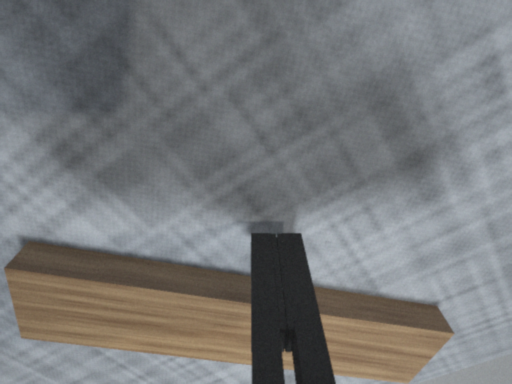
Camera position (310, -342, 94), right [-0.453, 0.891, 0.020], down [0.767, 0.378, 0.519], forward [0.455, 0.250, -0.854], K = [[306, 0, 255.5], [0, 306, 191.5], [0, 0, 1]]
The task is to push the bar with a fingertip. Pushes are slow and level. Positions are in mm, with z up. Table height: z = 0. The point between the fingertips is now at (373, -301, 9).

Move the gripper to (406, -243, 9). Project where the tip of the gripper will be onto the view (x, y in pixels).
(350, 336)

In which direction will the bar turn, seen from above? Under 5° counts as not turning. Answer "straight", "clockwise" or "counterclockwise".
clockwise
